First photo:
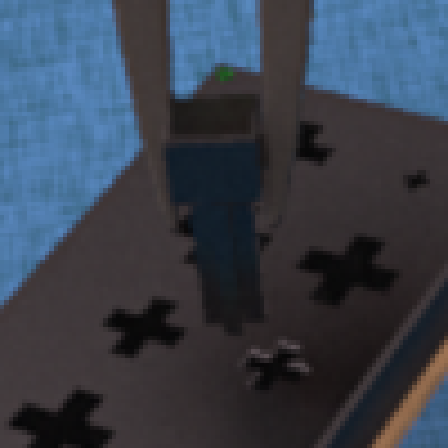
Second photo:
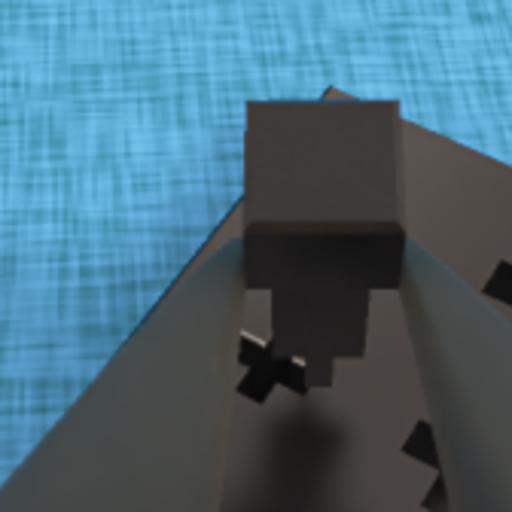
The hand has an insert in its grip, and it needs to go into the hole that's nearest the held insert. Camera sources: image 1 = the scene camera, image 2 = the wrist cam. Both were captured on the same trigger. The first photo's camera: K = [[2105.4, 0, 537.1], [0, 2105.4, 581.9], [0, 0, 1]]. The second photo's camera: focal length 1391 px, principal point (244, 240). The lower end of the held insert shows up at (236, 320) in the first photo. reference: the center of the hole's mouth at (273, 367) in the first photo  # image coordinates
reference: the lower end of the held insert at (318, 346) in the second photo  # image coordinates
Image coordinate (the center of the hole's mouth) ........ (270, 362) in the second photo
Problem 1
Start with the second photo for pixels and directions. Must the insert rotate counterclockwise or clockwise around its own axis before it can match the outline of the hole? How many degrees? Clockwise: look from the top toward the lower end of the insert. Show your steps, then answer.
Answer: Across its lower end, its midline runs from (276, 346) to (360, 346)
Matched to the hole, that would run from (281, 327) to (355, 366)
So it's rolled about 30° counterclockwise
So: clockwise, 30°

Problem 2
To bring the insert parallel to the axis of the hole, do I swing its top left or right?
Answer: right

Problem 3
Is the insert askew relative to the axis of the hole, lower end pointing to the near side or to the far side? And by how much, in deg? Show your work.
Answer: If it were straight, the insert would be seen about 35° from end-on
It's seen about 26° from end-on
Its top leans 35 - 26 = 9° to the near side, so its lower end points to the far side
So: far side, 9°

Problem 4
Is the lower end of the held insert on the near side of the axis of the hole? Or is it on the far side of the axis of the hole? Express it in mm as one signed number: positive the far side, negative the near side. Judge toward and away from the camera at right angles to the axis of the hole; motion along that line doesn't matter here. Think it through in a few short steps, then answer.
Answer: The second photo: lower end at (318, 346), hole at (270, 362)
The first photo: lower end at (236, 320), hole at (273, 367)
Let g be the gap along the axis, d the offset away from the second photo's camera, and s the offset to the right in the second photo
s ≈ 6.7 mm
In the second photo it looks 2.9 mm out along the axis: 0.55 g + 0.83 d - 0.02 s = 2.9
In the first photo it looks 11.3 mm out along the axis: 0.73 g - 0.66 d + 0.18 s = 11.3
Solving: g = 10.7 mm, d = -3.4 mm
So: -3.4
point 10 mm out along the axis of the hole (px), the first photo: (266, 333)
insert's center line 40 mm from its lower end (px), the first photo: (215, 153)
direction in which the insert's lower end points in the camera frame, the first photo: [0.01, 0.75, 0.66]
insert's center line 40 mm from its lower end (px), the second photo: (322, 199)
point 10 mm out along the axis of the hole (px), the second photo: (274, 324)
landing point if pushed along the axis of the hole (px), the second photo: (312, 387)
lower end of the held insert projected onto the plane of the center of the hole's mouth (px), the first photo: (244, 356)
